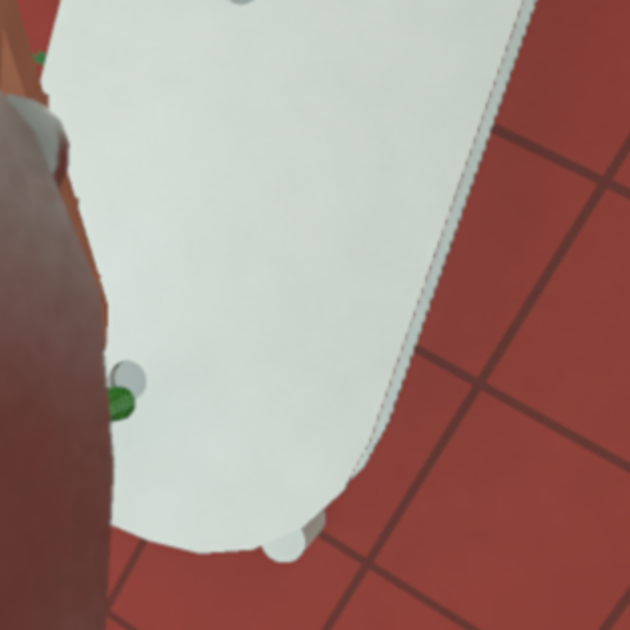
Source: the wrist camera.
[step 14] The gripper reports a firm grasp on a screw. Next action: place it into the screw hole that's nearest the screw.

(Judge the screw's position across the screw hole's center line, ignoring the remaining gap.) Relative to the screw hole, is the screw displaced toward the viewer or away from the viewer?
Away from the viewer

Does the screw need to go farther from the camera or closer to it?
Closer to the camera, by 1.0 mm.

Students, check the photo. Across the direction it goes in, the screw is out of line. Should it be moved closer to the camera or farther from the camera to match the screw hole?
Closer

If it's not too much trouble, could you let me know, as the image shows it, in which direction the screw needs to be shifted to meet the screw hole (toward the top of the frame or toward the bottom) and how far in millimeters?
Toward the top of the frame, 2.2 mm

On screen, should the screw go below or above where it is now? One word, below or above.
above

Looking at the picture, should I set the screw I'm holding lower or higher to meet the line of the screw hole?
higher
